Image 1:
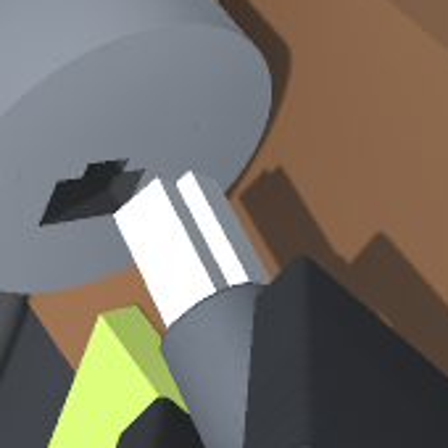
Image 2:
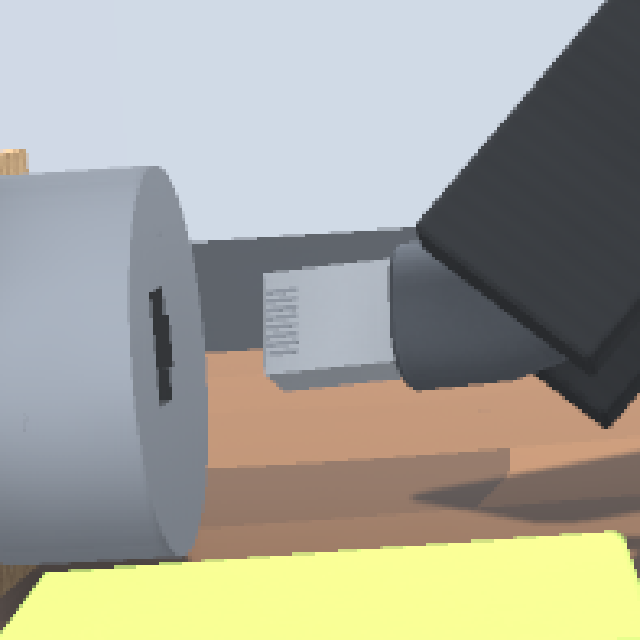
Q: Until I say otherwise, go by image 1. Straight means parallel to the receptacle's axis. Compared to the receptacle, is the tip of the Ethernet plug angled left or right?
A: Right.
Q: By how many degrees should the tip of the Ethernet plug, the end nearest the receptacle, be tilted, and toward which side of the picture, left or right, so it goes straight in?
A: 7° to the left
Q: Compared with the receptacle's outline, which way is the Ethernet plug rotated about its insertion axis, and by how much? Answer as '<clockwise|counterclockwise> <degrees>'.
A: clockwise 24
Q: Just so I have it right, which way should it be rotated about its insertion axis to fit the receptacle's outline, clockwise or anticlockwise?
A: Anticlockwise
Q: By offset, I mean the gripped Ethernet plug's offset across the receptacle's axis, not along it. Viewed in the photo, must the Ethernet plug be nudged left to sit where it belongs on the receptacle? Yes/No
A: Yes
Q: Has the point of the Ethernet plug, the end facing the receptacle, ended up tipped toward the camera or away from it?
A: Toward the camera
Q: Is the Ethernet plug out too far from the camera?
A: No
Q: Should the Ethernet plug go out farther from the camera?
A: Yes
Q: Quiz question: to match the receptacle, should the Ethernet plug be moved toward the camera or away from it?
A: Away from it
